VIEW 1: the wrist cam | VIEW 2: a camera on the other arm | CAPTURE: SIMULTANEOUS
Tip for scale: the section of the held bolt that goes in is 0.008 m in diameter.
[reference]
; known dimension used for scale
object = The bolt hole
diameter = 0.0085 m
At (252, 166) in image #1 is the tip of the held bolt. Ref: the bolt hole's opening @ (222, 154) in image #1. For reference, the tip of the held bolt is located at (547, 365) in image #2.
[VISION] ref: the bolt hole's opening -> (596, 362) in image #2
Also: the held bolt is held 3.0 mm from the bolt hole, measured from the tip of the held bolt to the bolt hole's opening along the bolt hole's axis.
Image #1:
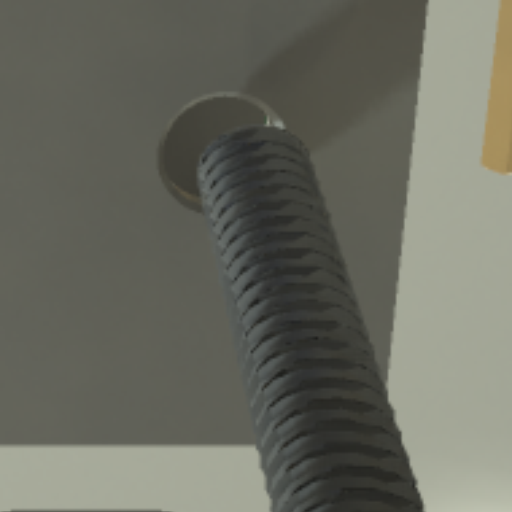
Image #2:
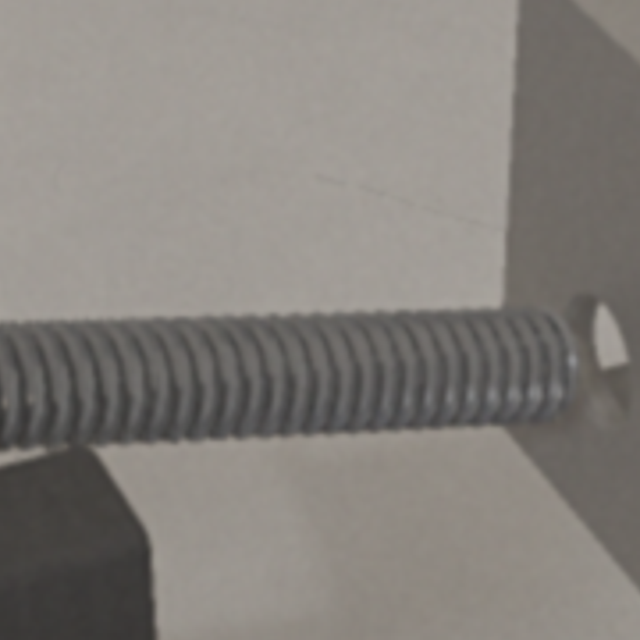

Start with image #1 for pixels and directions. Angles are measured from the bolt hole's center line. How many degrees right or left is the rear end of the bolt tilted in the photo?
5° left.
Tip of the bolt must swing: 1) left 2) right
1
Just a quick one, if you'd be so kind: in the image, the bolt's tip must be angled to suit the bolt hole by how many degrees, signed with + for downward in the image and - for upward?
+16°
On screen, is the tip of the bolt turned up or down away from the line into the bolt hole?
up
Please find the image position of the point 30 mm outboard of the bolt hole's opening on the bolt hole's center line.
(366, 339)
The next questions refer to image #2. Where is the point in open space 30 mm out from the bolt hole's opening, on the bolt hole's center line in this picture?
(178, 470)
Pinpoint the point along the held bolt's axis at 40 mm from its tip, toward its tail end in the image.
(6, 386)
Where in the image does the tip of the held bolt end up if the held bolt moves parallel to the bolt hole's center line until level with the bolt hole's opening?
(587, 354)
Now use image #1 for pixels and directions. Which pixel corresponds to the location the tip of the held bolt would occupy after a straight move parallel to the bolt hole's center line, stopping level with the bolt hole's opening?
(240, 152)
